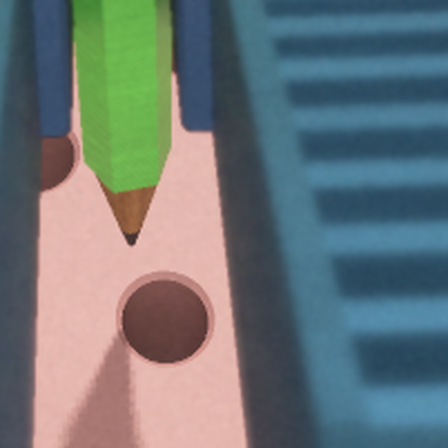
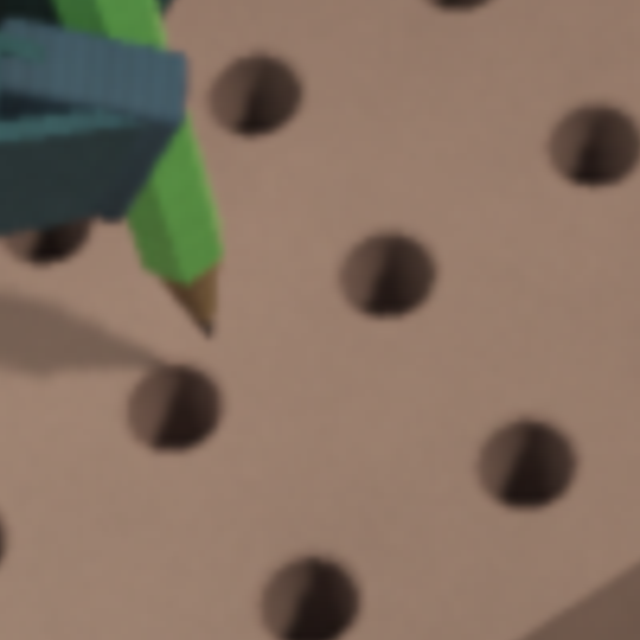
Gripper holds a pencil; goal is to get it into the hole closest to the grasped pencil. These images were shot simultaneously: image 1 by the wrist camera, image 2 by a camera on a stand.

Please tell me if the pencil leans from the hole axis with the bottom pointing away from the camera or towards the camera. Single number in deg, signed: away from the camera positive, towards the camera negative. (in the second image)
-1
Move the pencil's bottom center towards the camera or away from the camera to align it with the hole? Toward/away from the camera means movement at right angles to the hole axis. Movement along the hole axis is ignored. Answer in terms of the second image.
towards
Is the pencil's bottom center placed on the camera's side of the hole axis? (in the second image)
no
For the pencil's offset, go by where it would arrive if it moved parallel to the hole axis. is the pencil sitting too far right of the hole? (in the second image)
yes
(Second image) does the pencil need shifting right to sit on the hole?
no
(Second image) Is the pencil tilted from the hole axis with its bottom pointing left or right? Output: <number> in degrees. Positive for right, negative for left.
1
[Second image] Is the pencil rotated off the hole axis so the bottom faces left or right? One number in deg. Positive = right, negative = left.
1
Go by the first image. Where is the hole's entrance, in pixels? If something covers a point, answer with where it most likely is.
[165, 317]
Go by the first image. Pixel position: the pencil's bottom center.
[131, 242]
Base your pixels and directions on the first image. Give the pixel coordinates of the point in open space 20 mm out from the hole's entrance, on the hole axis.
[167, 214]
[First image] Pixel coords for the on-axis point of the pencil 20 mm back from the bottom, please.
[127, 136]
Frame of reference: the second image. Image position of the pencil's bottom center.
[209, 334]
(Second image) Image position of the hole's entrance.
[173, 405]
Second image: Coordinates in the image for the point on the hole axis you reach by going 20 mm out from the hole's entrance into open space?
[145, 304]
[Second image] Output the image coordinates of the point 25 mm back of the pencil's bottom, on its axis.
[167, 198]
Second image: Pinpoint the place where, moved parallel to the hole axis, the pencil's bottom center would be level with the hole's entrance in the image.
[219, 372]
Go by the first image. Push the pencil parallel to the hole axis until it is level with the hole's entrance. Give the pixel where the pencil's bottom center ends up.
[131, 280]
